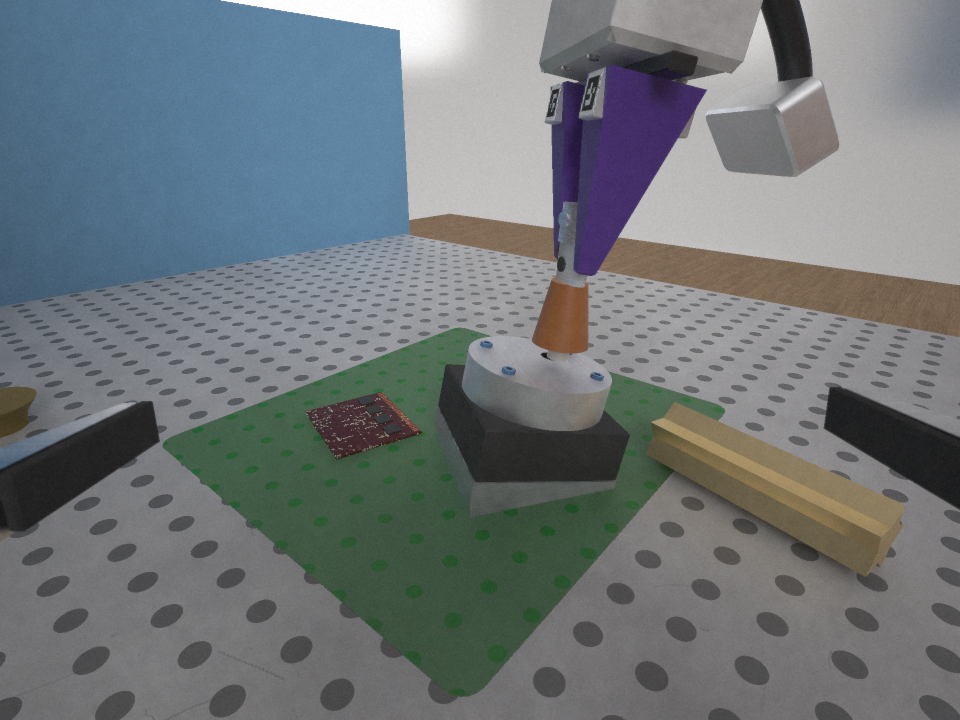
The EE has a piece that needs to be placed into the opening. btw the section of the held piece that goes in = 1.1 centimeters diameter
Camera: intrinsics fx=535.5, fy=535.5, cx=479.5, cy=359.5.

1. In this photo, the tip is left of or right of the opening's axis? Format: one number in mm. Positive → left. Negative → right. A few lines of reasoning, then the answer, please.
Tip at (557, 357), opening at (551, 356)
Gap along the axis ≈ 3.5 mm
Pushed straight in, it lands at (555, 364)
Its miss has a component of 5.9 px right
Scale that way ≈ 1.93 px/mm
Offset = 5.9 / 1.93 = 3.1 mm
Final answer: -3.1
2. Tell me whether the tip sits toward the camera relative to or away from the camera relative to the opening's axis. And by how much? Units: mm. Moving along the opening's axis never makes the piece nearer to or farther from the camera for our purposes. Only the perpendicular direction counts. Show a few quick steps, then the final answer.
Tip at (557, 357), opening at (551, 356)
Gap along the axis ≈ 3.5 mm
Pushed straight in, it lands at (555, 364)
Its miss has a component of 6.1 px toward the camera
Scale that way ≈ 0.6 px/mm
Offset = 6.1 / 0.6 = 10.2 mm
Final answer: Toward, 10.2 mm
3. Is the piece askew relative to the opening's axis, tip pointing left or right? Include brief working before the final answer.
Tip at (557, 357)
50 mm back along its center line: (573, 260)
If it were straight, that would be at (582, 261)
The difference has a component of 8.9 px left
At about 2.1 px/mm, that's 8.9 / 2.1 = 4.2 mm
Its back end leans asin(4.2 / 50) = 5° that way, so its tip points right
Final answer: Right
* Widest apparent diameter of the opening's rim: 23 px
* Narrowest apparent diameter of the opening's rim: 7 px
